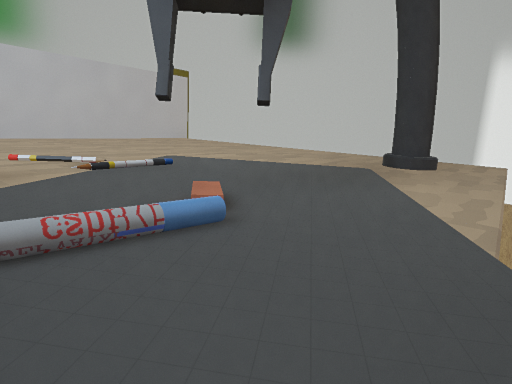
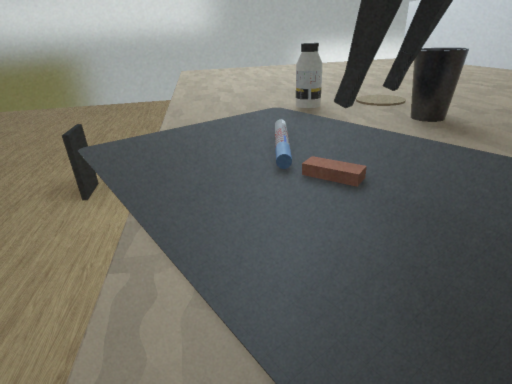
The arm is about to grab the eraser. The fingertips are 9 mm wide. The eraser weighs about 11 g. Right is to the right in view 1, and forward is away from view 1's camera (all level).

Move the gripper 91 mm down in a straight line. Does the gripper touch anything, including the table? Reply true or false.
true
